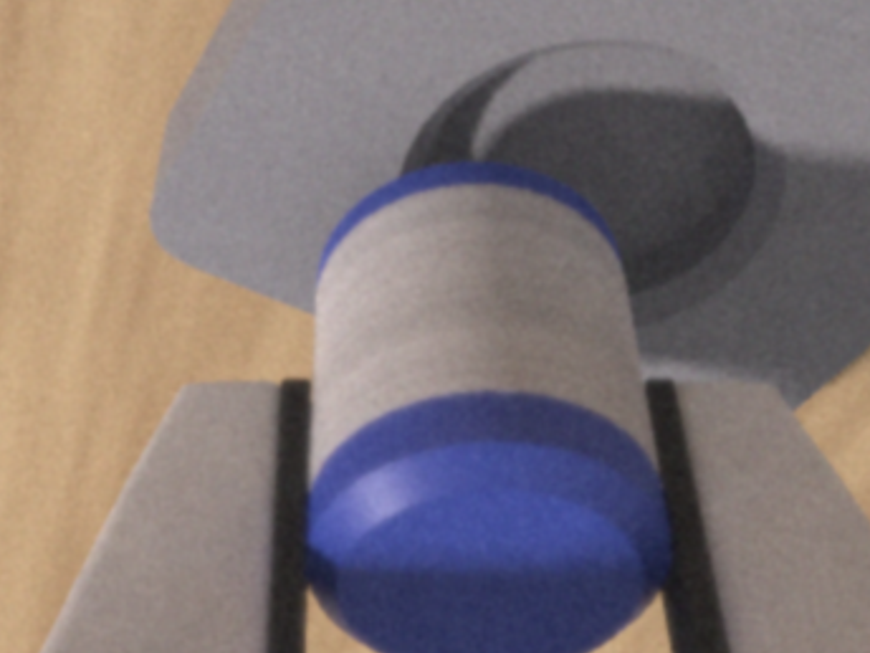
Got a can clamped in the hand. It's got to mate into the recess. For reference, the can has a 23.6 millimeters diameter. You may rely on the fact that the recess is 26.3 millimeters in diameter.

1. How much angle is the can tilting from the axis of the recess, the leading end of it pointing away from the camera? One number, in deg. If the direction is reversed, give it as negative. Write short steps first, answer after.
If it were straight, the can would be seen about 43° from end-on
It's seen about 40° from end-on
Its tail end leans 43 - 40 = 3° towards the camera, so its leading end points away from the camera
Final answer: 3
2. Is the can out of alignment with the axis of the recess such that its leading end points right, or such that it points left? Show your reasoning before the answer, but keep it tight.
Leading end at (467, 268)
30 mm back along its center line: (487, 568)
If it were straight, that would be at (476, 583)
The difference has a component of 12.8 px right
At about 15.35 px/mm, that's 12.8 / 15.35 = 0.8 mm
Its tail end leans asin(0.8 / 30) = 2° that way, so its leading end points left
Final answer: Left
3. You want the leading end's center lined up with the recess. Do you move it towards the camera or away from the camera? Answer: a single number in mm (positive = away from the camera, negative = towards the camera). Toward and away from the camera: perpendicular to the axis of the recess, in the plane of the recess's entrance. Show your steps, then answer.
Leading end at (467, 268), recess at (589, 201)
Gap along the axis ≈ 3.8 mm
Pushed straight in, it lands at (466, 236)
Its miss has a component of 24.6 px away from the camera
Scale that way ≈ 9.43 px/mm
Offset = 24.6 / 9.43 = 2.6 mm
Final answer: -2.6
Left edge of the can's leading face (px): (345, 280)
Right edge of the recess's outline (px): (759, 187)
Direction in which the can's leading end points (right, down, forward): [0.01, -0.70, 0.71]
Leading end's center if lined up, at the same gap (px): (592, 234)
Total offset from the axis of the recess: 10.2 mm
